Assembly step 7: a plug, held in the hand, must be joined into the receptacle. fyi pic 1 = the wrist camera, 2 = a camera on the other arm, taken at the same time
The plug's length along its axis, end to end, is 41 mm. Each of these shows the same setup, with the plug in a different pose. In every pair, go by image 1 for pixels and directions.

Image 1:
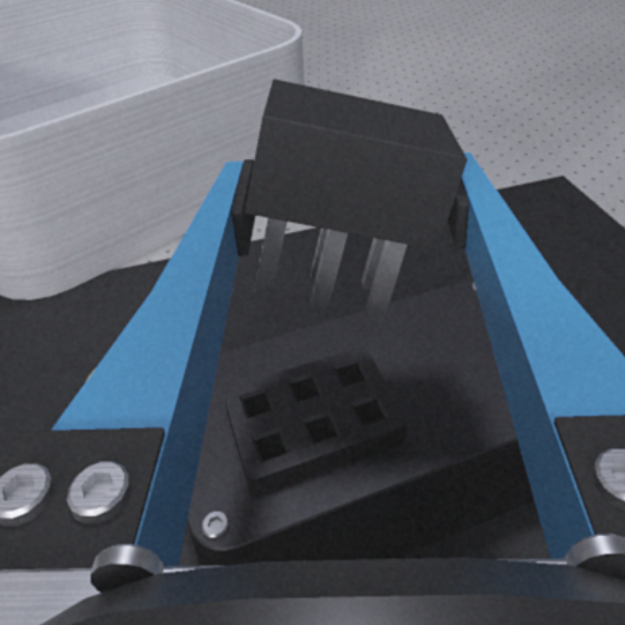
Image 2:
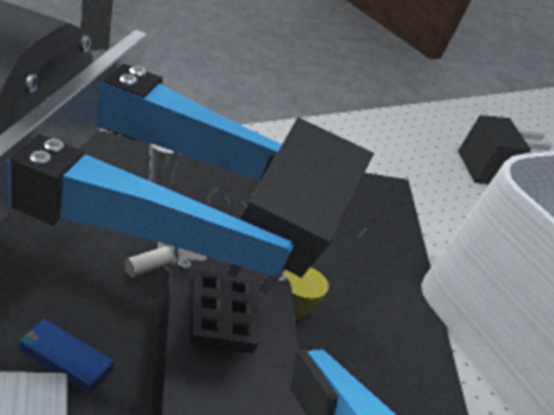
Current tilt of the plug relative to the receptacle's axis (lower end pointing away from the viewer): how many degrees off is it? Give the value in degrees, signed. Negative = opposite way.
-8
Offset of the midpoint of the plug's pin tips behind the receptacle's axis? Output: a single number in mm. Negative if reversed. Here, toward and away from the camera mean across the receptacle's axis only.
+6.3
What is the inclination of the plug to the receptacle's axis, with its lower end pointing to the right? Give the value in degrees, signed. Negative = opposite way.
-15
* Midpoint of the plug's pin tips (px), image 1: (318, 291)
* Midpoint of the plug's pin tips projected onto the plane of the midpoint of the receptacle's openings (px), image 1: (323, 383)
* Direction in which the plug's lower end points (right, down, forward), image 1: [-0.22, 0.89, 0.39]

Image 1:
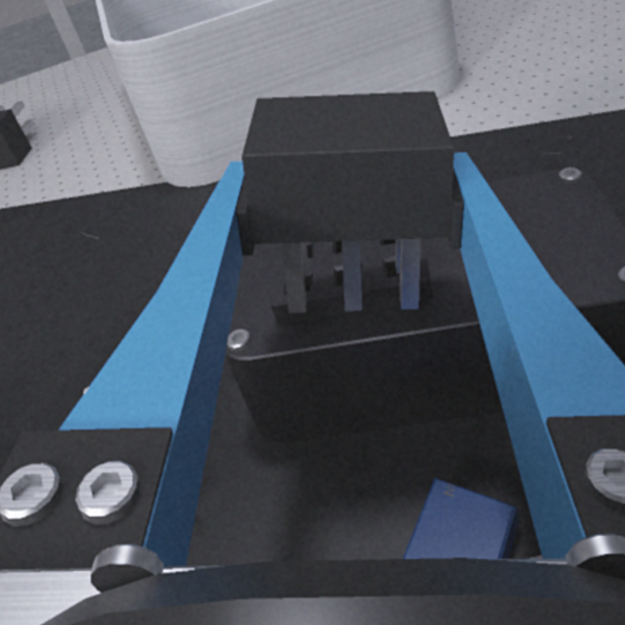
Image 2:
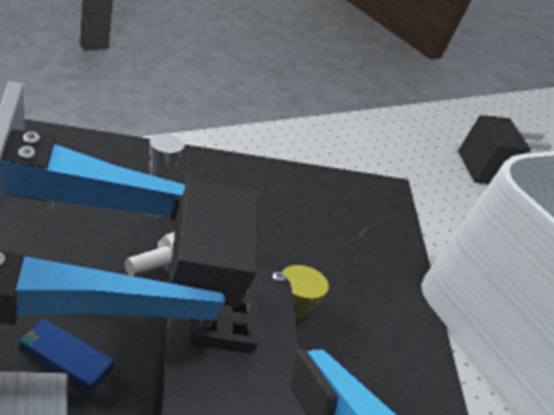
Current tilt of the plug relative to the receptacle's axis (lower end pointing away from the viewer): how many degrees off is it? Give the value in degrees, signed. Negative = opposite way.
0
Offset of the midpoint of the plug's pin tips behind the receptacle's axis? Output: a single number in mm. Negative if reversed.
-14.2
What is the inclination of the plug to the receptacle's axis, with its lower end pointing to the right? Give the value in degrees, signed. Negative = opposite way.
-10
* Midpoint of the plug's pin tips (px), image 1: (352, 286)
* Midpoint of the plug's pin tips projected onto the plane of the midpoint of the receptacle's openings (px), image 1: (355, 297)
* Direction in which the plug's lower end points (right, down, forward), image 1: [0.05, 0.86, 0.51]

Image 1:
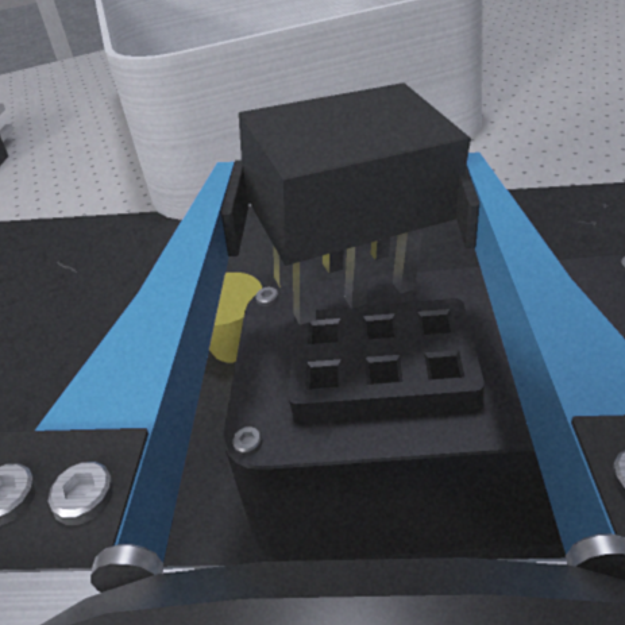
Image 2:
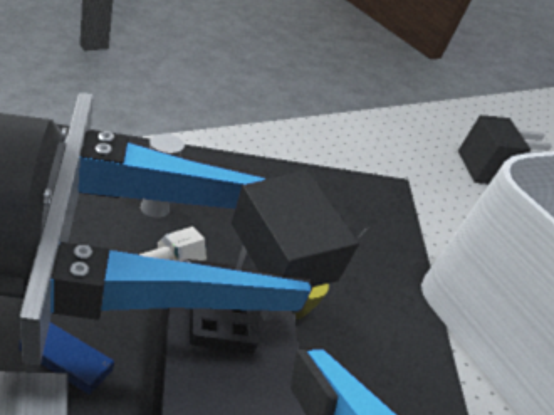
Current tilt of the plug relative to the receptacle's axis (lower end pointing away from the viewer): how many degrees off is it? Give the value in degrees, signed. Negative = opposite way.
+4
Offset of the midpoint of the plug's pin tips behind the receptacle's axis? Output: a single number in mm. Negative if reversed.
+16.1
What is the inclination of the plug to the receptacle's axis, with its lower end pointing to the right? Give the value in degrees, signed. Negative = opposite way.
-8
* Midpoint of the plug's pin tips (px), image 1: (343, 283)
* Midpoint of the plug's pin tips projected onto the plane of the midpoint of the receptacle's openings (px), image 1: (345, 298)
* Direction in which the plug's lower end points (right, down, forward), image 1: [-0.03, 0.83, 0.56]

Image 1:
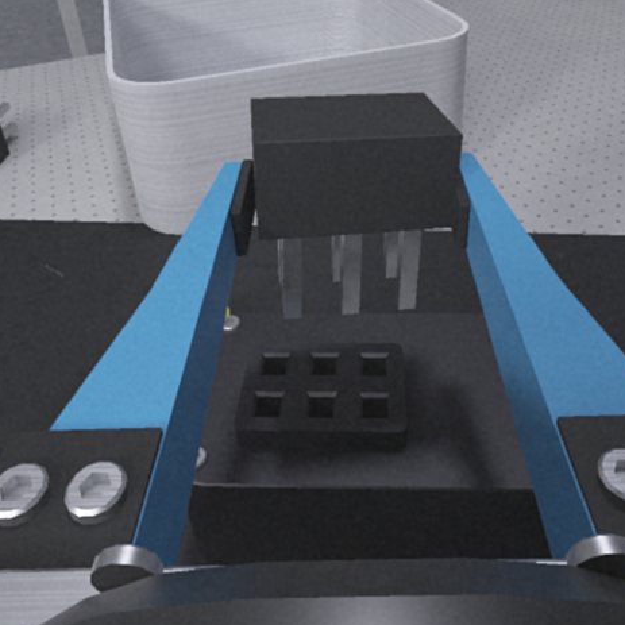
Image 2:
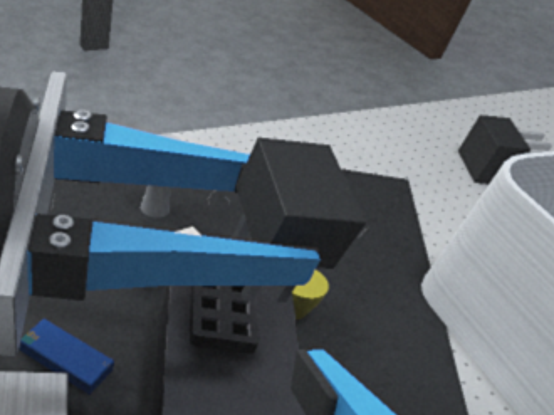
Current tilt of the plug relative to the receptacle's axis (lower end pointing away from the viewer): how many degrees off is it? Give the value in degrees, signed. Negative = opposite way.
-6
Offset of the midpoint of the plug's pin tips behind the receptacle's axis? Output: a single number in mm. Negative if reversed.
+4.6
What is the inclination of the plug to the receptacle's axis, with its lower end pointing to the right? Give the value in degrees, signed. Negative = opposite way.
-4
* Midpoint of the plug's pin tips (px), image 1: (344, 292)
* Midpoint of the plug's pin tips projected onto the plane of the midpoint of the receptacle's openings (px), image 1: (348, 366)
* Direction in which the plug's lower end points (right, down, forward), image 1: [-0.01, 0.91, 0.42]

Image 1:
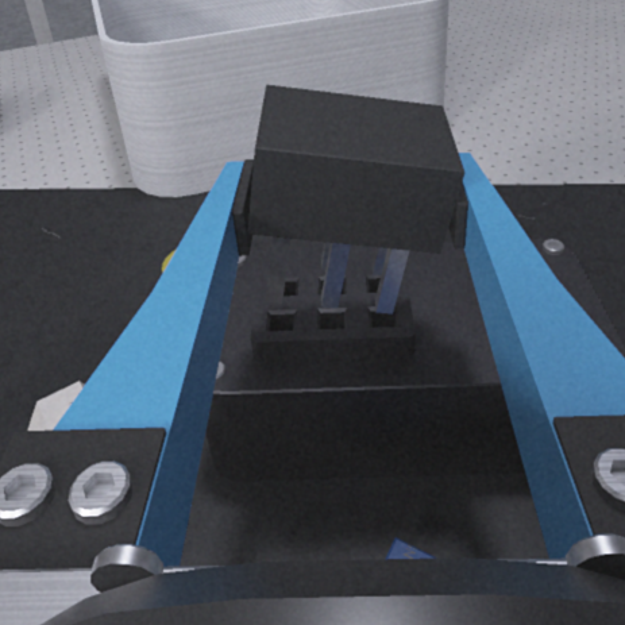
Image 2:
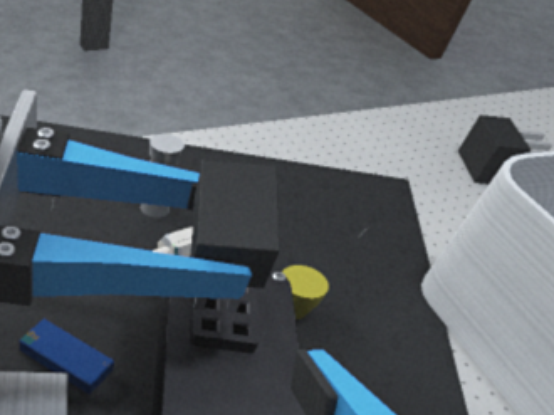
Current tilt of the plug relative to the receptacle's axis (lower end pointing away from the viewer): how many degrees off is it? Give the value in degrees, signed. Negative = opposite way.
+4
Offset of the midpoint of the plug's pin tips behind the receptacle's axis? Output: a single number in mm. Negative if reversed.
-6.5
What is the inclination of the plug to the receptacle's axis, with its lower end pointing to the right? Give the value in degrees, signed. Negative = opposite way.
-10
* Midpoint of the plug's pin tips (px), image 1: (329, 282)
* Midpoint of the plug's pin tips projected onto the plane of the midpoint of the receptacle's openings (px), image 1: (331, 320)
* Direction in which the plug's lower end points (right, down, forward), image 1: [-0.14, 0.82, 0.55]
